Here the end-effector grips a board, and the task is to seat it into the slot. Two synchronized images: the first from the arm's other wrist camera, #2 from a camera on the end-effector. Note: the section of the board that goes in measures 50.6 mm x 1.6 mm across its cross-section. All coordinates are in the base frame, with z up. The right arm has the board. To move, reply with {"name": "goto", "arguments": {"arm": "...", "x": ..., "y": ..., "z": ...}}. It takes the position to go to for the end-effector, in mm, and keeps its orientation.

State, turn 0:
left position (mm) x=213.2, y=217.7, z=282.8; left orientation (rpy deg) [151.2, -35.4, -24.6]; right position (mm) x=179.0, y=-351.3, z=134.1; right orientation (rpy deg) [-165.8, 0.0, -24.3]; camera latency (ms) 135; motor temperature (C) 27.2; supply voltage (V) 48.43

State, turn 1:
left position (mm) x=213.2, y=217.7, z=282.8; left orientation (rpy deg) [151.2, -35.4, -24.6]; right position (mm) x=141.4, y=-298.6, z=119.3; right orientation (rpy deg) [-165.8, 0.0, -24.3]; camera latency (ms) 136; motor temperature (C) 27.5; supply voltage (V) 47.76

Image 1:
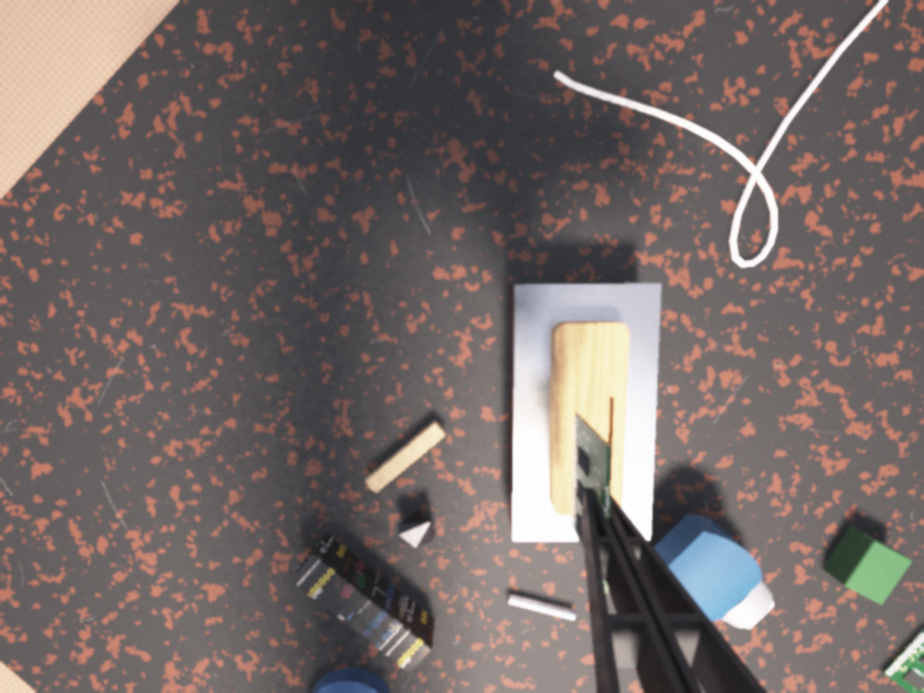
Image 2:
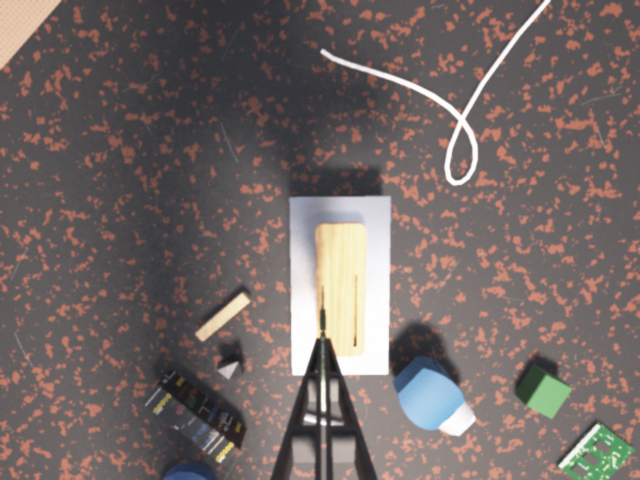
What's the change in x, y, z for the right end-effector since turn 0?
x=-37.6, y=52.7, z=-14.8
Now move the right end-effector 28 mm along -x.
{"name": "goto", "arguments": {"arm": "right", "x": 113.4, "y": -298.6, "z": 119.3}}
